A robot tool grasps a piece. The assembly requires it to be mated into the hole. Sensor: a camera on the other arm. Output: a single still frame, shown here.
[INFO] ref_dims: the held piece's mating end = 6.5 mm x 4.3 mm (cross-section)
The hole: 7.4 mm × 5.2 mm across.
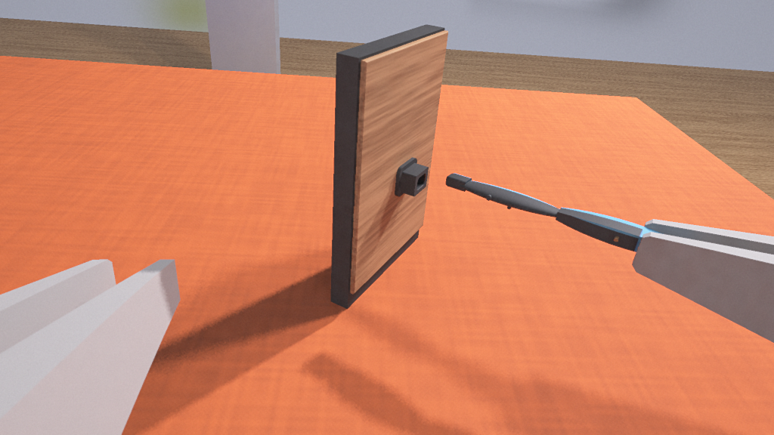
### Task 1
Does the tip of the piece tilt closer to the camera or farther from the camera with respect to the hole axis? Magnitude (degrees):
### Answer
Farther, 3.6 degrees
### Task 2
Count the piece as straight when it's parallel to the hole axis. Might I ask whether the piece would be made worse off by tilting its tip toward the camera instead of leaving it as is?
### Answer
No
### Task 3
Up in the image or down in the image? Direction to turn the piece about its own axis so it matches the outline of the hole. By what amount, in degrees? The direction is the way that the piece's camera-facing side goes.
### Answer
Hard to tell from this view: probably between 11.0 degrees up and 18.0 degrees down. I'd look again from closer, or from another side.
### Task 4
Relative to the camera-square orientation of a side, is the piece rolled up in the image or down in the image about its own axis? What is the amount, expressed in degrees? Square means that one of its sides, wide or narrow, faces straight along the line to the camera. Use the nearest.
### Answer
Hard to tell from this view: somewhere between 2.0 degrees up and 28.0 degrees down. I'd look again from closer, or from another side.
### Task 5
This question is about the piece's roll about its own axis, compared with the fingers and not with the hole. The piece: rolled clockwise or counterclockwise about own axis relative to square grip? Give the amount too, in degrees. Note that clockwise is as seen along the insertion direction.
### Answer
Can't tell exactly from this view: probably between 3.0 degrees clockwise and 26.0 degrees counterclockwise. A closer look or another angle would help.
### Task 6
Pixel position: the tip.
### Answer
(448, 178)
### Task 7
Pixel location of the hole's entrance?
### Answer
(421, 181)
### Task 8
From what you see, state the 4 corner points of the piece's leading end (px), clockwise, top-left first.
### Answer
(446, 176), (452, 172), (451, 181), (445, 185)
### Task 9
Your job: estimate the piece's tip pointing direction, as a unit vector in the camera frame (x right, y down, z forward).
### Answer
[-0.84, -0.31, 0.44]
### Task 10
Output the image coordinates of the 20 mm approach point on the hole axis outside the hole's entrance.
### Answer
(466, 196)
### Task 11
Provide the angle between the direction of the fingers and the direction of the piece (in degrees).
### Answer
3.7 degrees
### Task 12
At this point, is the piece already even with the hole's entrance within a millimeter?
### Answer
No
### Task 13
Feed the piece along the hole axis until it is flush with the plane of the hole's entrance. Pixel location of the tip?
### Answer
(422, 170)
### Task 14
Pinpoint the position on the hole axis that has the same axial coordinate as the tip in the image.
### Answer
(446, 189)
